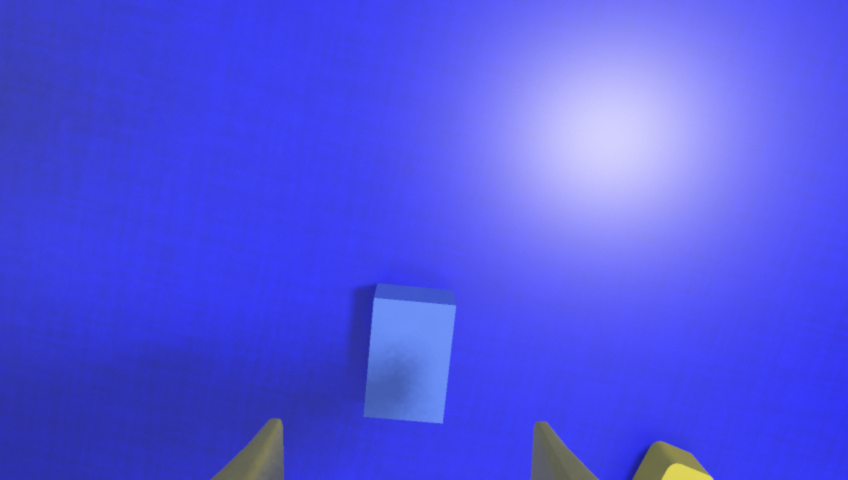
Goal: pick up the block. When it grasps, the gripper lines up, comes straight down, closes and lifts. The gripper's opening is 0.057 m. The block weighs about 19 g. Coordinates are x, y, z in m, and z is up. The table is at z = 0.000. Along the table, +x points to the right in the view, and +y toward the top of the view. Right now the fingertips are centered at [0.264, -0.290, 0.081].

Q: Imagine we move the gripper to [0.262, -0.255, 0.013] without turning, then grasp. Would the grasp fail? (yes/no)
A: yes

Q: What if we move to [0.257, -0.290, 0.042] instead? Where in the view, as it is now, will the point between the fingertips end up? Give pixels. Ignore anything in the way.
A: [386, 381]

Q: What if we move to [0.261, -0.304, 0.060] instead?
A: [399, 457]

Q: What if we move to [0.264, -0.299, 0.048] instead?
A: [409, 417]
